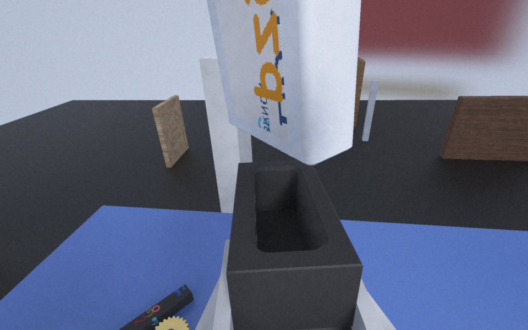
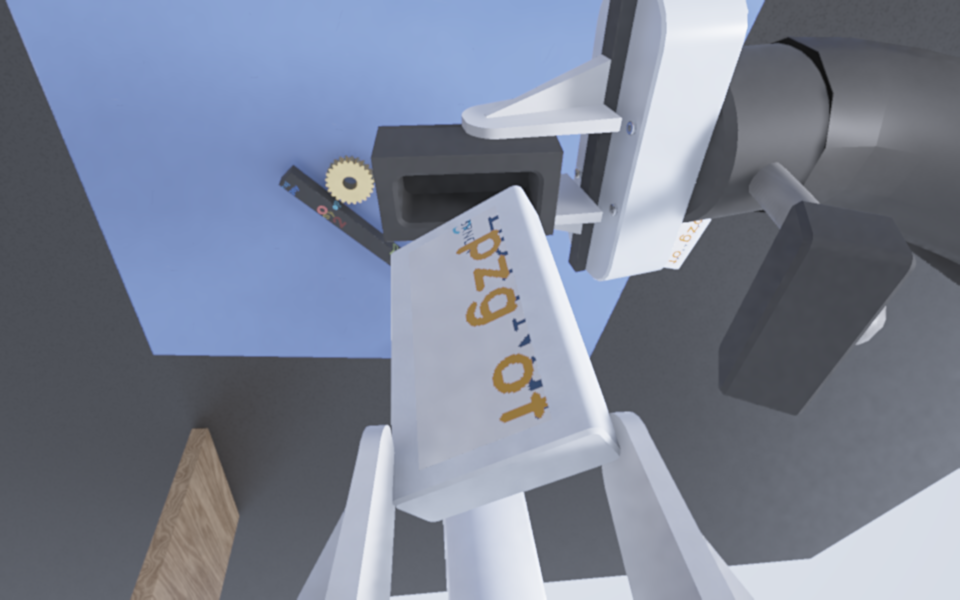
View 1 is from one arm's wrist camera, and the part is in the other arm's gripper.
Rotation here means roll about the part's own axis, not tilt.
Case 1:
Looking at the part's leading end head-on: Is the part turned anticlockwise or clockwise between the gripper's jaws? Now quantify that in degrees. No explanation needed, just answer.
clockwise, 30°
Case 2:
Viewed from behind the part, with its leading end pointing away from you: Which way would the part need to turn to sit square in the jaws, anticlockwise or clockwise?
clockwise
